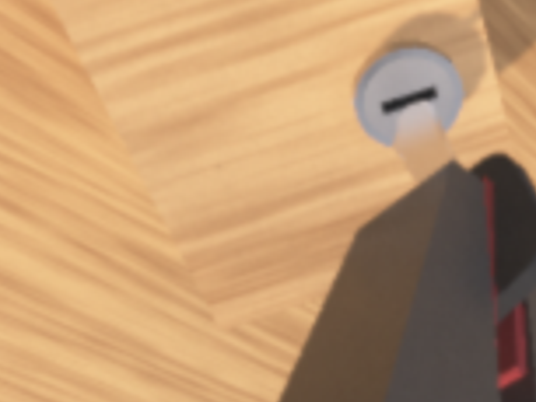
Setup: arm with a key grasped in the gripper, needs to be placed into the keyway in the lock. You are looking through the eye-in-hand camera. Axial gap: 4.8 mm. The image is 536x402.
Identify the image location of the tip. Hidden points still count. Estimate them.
(407, 115)
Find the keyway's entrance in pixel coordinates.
(409, 100)
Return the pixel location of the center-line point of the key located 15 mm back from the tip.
(425, 162)
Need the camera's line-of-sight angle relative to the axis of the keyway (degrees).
28 deg
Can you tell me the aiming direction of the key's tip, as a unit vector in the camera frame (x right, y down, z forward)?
[-0.21, -0.56, 0.80]
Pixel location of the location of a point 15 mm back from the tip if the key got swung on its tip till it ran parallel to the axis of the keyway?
(425, 162)
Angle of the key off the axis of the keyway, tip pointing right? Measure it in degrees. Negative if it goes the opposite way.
0
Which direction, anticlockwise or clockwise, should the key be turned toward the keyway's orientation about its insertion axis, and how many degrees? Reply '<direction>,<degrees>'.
clockwise,32
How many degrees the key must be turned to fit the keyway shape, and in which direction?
32° clockwise
